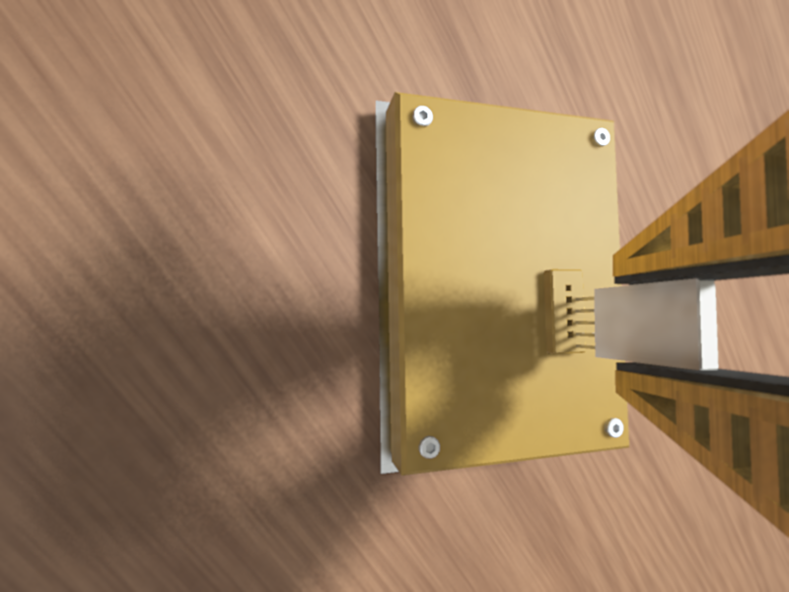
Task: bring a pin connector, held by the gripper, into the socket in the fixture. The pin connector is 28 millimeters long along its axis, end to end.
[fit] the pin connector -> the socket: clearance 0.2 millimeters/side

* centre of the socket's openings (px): (569, 311)
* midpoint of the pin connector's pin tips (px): (577, 322)
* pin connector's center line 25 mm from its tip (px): (687, 323)
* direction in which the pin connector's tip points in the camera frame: [-0.25, 0.06, 0.97]
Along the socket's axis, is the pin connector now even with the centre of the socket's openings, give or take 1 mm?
yes
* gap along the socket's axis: 0.2 mm
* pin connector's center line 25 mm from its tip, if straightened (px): (687, 323)
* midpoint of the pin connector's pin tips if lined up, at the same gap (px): (569, 311)
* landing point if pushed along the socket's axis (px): (576, 322)
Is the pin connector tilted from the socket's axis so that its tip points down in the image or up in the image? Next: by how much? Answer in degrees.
0°
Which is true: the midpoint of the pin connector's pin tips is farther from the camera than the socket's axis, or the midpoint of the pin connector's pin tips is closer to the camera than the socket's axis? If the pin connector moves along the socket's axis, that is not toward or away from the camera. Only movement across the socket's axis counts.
farther
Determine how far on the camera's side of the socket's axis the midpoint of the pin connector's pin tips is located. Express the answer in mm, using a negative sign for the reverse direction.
-1.8
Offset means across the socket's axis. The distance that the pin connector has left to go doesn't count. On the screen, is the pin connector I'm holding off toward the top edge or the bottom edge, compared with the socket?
bottom
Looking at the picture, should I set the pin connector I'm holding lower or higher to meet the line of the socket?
higher
